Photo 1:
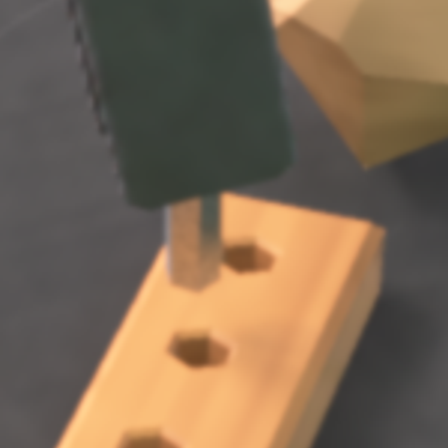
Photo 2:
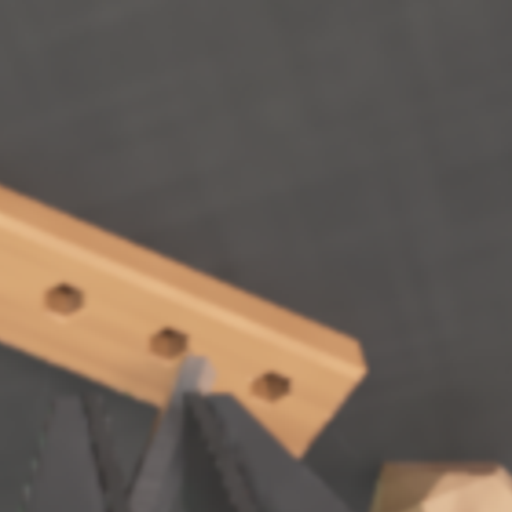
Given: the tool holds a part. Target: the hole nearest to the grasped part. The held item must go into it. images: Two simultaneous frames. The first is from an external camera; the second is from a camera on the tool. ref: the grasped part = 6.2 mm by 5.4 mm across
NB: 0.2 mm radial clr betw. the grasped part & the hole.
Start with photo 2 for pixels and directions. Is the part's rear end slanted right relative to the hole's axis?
no

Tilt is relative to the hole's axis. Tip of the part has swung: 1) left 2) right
2

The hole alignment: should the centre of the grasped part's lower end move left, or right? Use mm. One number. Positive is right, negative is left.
-4.1

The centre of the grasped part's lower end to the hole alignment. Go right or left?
left

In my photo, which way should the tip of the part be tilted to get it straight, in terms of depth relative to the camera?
Toward the camera

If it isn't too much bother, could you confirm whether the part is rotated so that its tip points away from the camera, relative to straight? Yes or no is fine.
Yes

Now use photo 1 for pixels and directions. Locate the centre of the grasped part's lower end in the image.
(193, 273)

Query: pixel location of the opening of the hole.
(201, 348)

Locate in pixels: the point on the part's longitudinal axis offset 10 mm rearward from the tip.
(194, 210)

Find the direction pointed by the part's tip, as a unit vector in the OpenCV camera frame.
[0.01, 0.66, 0.75]

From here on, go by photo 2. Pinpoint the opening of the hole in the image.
(168, 346)

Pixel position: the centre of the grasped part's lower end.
(197, 369)

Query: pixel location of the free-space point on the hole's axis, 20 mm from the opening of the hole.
(174, 426)

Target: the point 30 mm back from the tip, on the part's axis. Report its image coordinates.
(155, 480)

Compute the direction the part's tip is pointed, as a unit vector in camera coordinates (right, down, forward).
[0.33, -0.38, 0.86]

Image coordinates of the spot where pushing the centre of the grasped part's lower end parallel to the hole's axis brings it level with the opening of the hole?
(194, 344)

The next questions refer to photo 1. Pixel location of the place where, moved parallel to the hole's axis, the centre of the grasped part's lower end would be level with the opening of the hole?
(189, 326)

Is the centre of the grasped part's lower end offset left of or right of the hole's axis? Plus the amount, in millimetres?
left, 1.5 mm

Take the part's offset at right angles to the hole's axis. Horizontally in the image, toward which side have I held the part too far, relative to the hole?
The left.
